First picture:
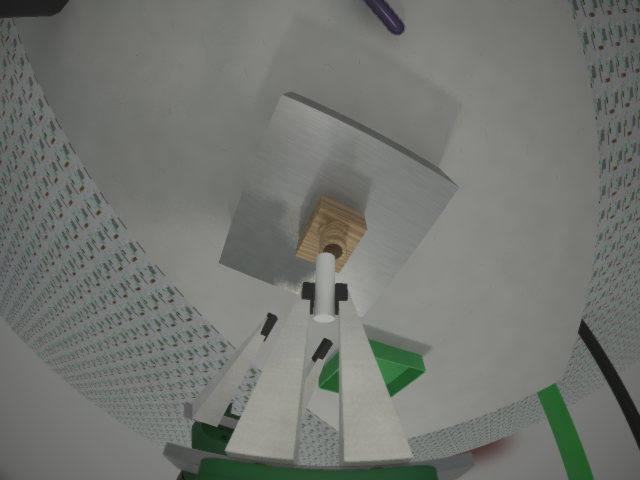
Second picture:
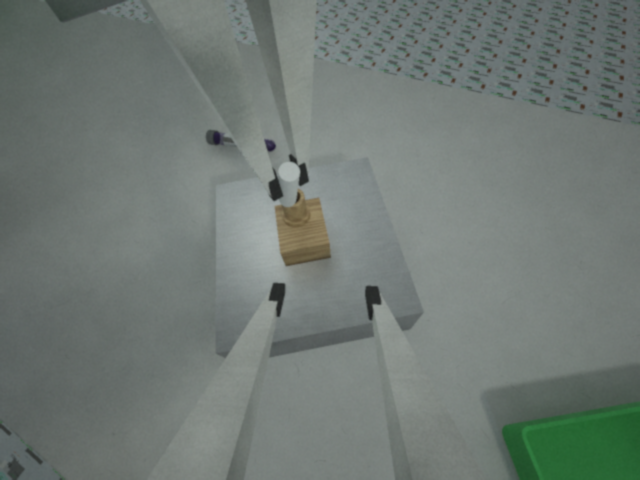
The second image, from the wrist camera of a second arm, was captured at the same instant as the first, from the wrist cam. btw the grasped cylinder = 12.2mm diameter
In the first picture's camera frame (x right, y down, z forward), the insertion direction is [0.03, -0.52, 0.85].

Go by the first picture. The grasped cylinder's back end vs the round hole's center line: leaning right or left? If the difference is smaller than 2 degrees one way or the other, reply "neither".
neither
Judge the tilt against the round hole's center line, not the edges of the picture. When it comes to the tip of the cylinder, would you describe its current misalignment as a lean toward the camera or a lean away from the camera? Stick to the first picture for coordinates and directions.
Toward
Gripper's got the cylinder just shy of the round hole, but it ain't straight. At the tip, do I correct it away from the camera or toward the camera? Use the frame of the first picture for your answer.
Away
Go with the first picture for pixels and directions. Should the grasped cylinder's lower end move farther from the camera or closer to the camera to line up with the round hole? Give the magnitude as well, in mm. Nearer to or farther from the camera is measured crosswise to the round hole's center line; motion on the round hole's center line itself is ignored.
Closer, 2.3 mm
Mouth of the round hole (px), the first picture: (332, 251)
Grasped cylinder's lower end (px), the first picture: (325, 258)
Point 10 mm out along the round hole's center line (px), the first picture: (332, 260)
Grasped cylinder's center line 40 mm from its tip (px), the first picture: (324, 314)
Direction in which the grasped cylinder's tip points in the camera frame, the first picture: [0.03, -0.78, 0.62]
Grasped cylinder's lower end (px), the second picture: (287, 198)
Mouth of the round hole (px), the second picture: (292, 197)
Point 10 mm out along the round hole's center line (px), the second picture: (289, 188)
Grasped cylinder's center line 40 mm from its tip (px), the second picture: (289, 173)
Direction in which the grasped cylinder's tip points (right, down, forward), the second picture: [-0.13, 0.24, 0.96]
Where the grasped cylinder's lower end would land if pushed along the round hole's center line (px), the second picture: (288, 202)
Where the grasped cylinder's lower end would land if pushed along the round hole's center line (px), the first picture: (325, 254)
